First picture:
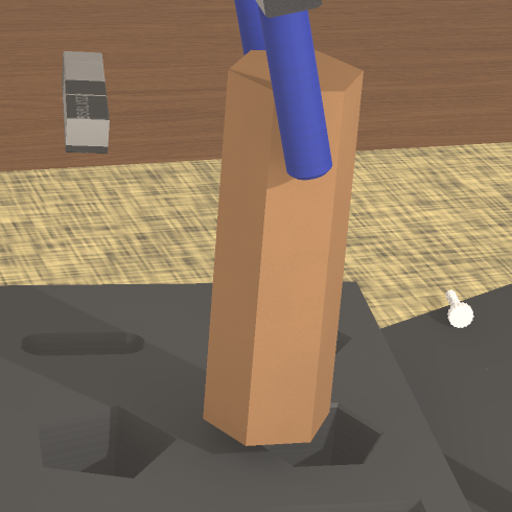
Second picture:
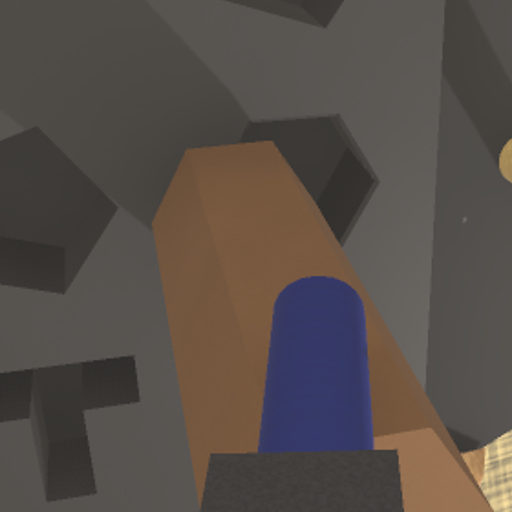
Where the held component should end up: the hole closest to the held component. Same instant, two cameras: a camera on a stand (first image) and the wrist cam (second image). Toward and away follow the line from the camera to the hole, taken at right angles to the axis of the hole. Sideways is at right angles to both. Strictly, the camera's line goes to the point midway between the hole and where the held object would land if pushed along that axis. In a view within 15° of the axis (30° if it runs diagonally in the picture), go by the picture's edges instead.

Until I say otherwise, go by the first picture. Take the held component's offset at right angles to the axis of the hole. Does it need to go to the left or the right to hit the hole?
right

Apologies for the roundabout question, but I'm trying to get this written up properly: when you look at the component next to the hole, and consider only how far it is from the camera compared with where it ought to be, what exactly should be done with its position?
Move it farther from the camera
